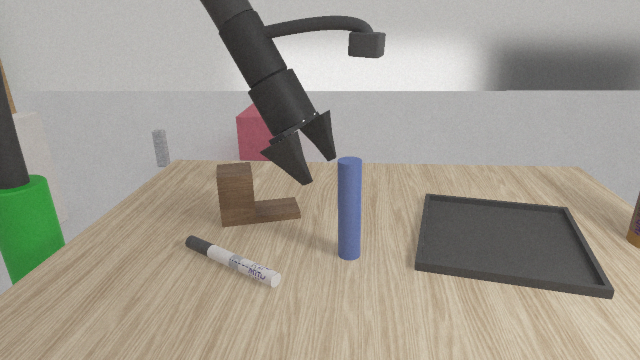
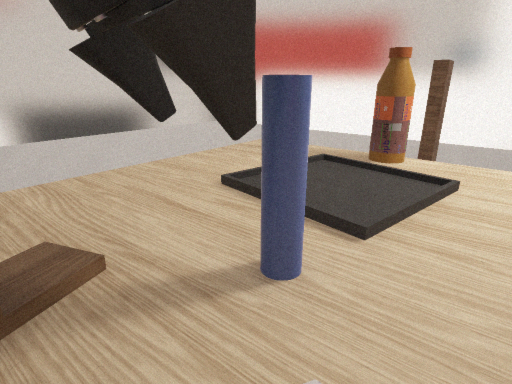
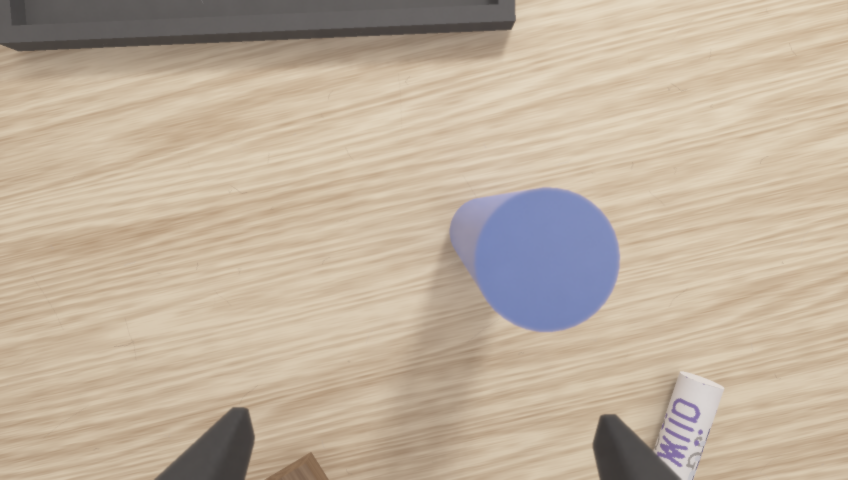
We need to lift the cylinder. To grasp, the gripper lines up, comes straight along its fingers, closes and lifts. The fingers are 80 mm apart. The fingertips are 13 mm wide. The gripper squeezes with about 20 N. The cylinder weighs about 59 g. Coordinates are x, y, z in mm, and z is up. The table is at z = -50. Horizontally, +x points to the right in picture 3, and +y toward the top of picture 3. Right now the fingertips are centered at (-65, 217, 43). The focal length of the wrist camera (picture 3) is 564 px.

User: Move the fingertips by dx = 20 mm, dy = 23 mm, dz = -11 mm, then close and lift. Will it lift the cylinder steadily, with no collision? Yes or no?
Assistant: No

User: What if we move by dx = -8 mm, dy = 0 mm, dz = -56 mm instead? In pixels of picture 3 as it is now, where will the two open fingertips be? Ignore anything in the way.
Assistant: (280, 358) and (521, 362)

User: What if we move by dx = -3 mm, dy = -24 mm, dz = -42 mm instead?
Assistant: (286, 447) and (545, 452)

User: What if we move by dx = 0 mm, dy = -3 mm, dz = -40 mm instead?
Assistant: (292, 381) and (556, 386)

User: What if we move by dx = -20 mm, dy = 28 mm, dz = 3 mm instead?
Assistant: (157, 304) and (514, 310)

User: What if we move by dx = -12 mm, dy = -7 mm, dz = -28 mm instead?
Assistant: (242, 409) and (524, 415)

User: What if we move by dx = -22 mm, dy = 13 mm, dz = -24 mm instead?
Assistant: (197, 341) and (488, 346)

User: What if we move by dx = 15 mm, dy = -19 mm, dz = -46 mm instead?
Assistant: (346, 426) and (598, 430)

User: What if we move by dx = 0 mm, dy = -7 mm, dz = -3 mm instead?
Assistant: (256, 447) and (592, 453)
